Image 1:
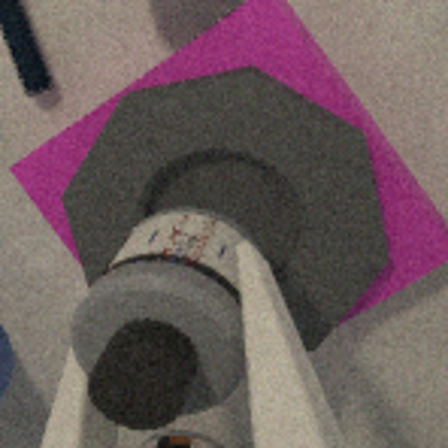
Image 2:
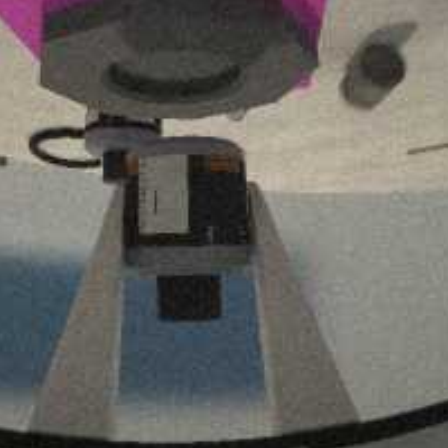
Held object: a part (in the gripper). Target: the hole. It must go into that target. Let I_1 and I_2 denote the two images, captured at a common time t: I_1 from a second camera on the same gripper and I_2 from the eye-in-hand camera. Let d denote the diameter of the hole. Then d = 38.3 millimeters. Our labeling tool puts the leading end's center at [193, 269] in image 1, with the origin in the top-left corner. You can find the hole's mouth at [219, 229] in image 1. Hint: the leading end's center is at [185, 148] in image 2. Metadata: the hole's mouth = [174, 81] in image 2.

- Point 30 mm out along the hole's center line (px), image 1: [195, 288]
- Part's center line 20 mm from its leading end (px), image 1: [172, 315]
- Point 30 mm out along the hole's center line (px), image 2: [176, 184]
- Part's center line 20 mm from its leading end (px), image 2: [187, 220]
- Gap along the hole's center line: 19.9 mm
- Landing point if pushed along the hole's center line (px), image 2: [184, 81]
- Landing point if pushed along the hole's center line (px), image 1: [209, 232]

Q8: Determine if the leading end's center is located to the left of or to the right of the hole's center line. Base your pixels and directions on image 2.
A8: Right

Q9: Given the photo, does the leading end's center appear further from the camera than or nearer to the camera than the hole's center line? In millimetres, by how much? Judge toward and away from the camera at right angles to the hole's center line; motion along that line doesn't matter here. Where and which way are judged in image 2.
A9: 0.3 mm further

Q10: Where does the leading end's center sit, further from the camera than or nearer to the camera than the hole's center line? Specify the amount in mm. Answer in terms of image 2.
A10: 0.3 mm further

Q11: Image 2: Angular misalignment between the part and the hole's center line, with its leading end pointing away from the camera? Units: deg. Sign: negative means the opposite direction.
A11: 0

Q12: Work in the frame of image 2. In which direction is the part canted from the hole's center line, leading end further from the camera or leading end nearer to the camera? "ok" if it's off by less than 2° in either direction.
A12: ok

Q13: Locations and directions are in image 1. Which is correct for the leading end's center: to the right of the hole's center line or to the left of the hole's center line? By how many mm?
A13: 2.0 mm left

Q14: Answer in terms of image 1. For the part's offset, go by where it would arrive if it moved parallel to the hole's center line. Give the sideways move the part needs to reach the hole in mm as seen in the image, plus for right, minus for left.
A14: +2.0 mm

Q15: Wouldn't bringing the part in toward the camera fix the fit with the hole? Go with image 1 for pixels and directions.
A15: Yes

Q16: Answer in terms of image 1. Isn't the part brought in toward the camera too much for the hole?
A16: No
